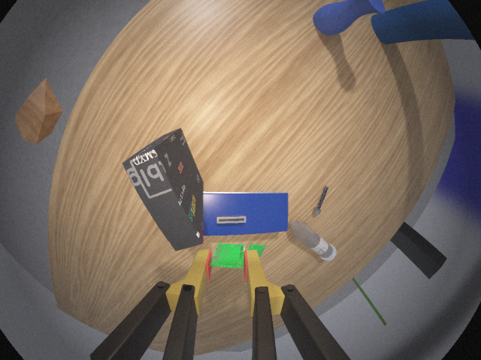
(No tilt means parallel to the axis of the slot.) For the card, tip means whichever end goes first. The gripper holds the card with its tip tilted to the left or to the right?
The tip is tilted to the right.

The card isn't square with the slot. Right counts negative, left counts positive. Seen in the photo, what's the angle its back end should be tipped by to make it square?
-15.8°

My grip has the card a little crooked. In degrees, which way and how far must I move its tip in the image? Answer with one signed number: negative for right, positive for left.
15.8°

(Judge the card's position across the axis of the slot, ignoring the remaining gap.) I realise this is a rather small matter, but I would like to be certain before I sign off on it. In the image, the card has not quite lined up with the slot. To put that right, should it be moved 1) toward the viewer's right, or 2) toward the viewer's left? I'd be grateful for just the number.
1

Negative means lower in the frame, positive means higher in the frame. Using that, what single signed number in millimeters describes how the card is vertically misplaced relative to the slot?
-20.7 mm

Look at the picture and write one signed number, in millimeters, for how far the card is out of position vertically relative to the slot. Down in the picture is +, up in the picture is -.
+20.7 mm

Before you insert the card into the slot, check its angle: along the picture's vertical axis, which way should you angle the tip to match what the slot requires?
Down

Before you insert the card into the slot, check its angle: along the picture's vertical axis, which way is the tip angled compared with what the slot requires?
Up

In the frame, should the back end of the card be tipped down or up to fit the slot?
up
